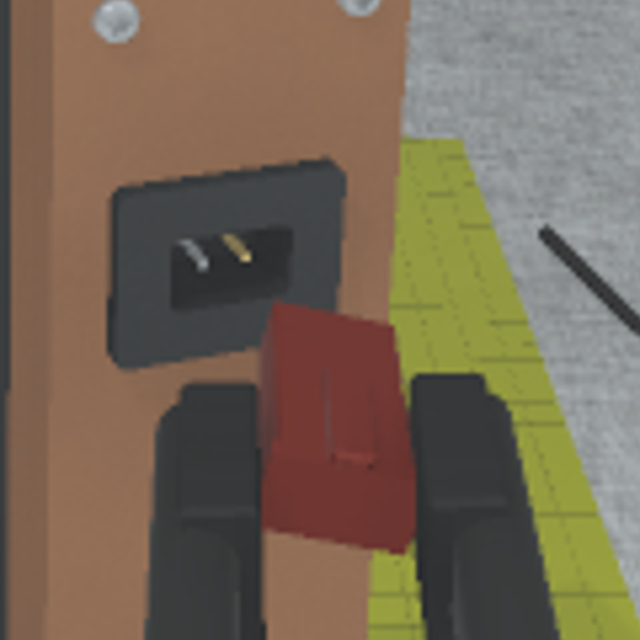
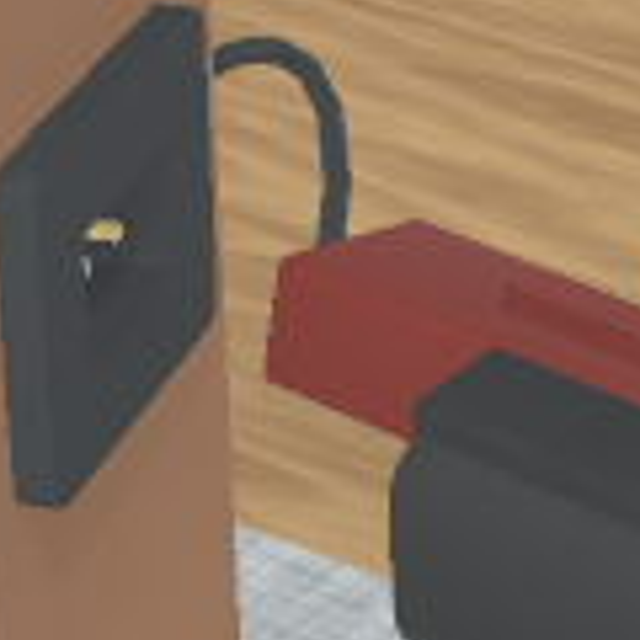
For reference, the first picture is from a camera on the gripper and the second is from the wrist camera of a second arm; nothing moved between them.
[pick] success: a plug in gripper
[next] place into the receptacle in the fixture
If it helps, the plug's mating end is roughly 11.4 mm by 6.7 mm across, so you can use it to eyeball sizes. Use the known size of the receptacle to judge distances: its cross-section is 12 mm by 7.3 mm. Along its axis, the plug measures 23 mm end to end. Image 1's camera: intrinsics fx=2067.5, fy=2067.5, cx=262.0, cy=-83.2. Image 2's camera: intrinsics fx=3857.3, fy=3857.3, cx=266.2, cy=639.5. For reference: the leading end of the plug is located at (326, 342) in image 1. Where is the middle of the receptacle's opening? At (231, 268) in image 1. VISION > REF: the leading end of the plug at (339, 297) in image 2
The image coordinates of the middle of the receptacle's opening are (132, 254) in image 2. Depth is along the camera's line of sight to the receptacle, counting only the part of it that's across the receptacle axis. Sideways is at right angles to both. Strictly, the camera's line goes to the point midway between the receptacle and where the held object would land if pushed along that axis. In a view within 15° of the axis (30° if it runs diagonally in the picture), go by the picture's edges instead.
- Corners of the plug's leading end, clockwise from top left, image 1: (273, 298), (396, 323), (377, 385), (256, 361)
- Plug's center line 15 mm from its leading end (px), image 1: (334, 442)
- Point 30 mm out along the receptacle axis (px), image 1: (372, 438)
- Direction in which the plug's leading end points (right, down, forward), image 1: [-0.02, -0.36, 0.93]
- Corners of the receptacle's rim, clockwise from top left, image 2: (171, 136), (178, 268), (91, 375), (81, 237)
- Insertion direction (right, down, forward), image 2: [-0.94, -0.15, 0.30]
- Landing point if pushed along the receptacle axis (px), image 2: (178, 277)
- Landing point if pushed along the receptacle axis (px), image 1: (288, 298)

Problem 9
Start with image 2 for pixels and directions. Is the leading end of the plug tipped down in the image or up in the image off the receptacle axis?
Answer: Up

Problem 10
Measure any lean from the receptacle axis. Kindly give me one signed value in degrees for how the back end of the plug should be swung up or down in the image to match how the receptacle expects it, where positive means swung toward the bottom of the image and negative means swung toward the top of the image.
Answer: -13°

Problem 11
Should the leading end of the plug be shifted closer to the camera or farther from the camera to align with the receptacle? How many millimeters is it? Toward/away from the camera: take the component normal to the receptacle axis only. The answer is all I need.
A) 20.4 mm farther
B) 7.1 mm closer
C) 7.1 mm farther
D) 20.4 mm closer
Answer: B

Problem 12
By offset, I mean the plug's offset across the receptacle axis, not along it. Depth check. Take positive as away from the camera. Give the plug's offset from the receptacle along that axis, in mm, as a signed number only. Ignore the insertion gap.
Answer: +7.1

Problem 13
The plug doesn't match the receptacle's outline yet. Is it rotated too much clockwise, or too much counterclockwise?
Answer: It's rotated too much clockwise.

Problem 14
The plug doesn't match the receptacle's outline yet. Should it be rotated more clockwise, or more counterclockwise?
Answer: It should be rotated more counterclockwise.

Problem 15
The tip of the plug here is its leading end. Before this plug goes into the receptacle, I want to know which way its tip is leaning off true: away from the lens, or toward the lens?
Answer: Away from the lens

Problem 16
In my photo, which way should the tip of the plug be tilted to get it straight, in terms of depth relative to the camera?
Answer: Toward the camera

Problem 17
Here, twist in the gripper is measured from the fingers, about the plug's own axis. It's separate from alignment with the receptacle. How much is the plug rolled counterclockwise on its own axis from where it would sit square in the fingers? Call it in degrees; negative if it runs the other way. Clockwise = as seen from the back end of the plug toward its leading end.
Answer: -15

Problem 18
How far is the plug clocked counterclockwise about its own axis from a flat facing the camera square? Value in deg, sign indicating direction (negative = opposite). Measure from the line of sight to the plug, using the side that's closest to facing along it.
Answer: 24

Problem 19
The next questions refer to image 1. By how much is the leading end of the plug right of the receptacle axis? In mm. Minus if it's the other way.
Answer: 2.2
